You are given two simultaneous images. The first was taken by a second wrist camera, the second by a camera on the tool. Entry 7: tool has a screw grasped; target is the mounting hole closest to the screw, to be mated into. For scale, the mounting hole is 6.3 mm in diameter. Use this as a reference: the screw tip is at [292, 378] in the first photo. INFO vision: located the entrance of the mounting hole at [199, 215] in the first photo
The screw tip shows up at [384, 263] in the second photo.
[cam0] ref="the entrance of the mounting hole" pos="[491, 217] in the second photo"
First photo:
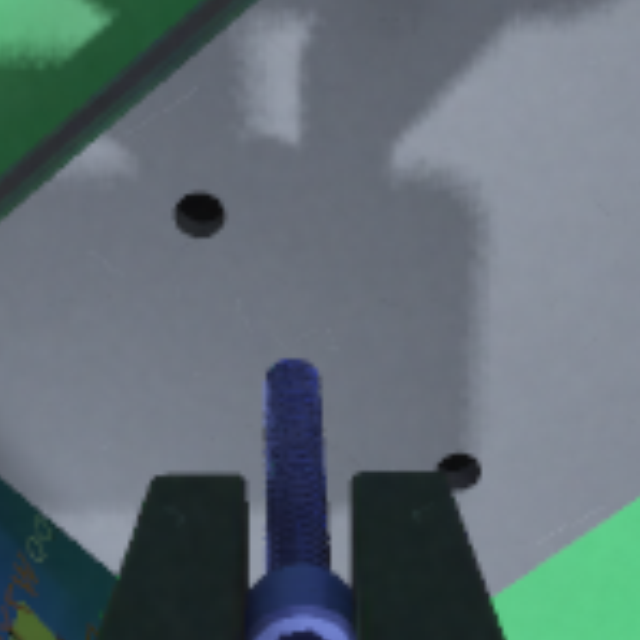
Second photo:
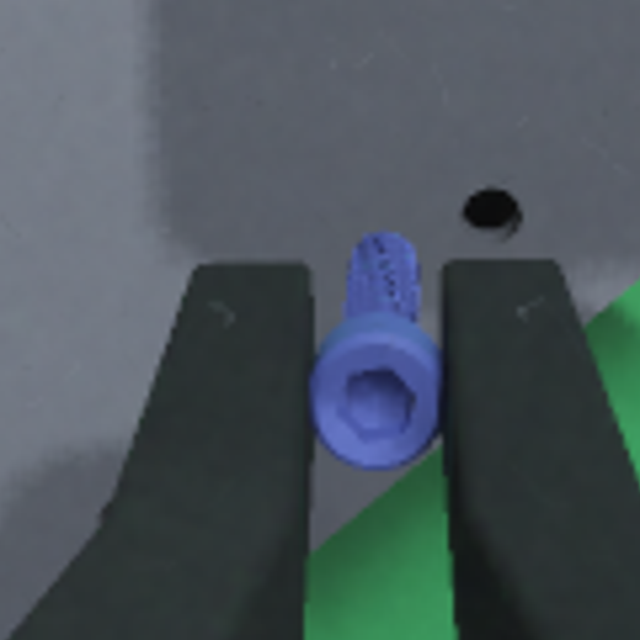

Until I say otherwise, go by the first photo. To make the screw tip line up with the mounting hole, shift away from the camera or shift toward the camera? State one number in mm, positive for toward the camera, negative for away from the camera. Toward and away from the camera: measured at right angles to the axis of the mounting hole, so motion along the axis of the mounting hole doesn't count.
5.0
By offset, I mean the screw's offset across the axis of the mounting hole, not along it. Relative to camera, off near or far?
Far
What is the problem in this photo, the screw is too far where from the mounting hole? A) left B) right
B
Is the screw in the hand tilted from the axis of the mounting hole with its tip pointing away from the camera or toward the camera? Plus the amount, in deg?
Toward, 7°
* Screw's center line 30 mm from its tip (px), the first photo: [299, 609]
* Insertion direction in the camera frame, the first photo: [-0.03, -0.38, 0.93]
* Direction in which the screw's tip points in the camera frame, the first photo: [-0.05, -0.48, 0.87]
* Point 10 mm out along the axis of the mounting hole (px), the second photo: [499, 253]
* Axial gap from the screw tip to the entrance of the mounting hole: 27.1 mm
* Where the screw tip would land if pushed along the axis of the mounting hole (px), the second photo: [382, 163]
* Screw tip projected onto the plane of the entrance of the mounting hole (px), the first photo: [292, 258]
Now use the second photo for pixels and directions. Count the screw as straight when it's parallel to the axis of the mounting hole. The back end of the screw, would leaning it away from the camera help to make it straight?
Yes
